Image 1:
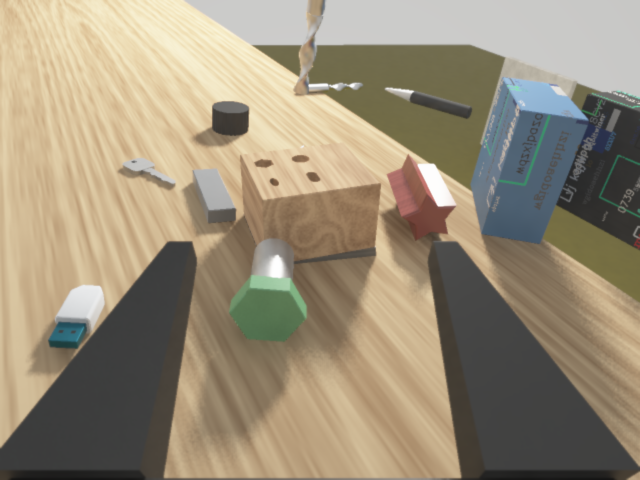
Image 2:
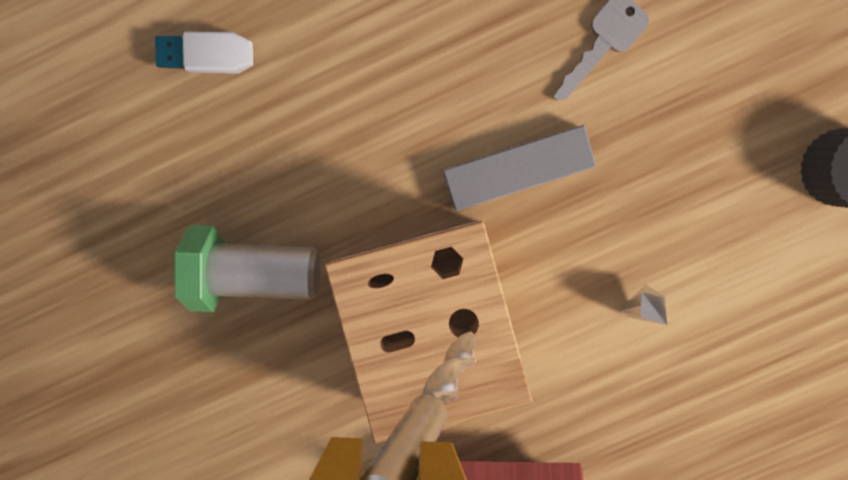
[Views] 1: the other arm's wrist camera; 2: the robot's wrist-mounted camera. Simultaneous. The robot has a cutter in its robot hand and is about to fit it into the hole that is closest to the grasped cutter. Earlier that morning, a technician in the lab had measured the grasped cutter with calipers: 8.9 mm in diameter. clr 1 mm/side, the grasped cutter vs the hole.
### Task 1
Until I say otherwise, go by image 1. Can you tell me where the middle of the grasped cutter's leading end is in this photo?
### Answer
x=300, y=92
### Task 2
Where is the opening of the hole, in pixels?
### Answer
x=300, y=158
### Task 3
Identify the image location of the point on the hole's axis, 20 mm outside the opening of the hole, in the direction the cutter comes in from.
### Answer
x=300, y=127
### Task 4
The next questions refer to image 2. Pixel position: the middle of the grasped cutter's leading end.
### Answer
x=468, y=345
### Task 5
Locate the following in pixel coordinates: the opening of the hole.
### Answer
x=463, y=323
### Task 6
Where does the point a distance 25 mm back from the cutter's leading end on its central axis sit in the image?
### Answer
x=449, y=378
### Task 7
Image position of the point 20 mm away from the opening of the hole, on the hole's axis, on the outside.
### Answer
x=465, y=333
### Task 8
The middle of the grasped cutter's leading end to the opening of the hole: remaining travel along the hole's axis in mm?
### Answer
40.5 mm
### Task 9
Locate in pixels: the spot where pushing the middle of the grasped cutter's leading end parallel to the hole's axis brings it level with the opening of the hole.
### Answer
x=463, y=323
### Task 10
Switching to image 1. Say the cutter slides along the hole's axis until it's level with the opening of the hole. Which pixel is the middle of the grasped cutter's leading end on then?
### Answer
x=300, y=158
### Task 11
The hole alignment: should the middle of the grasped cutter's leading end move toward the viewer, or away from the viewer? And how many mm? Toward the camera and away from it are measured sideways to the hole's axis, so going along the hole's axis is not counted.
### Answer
0.0 mm
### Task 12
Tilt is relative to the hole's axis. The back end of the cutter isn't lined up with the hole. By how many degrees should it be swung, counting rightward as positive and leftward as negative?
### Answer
-9°
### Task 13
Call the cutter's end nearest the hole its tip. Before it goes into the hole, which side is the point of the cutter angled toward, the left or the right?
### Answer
It's angled toward the left.
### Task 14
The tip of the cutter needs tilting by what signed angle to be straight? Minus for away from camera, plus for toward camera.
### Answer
+14°
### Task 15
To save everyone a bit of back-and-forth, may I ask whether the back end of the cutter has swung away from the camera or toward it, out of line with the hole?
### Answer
Toward
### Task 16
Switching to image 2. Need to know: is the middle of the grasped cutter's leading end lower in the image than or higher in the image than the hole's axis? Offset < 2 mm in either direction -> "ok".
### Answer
ok
